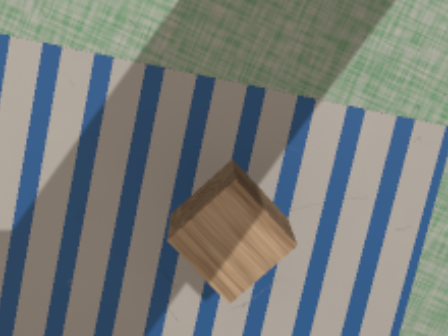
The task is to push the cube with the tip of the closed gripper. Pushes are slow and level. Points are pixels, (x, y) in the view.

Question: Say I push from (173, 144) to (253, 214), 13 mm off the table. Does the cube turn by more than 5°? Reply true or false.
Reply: true
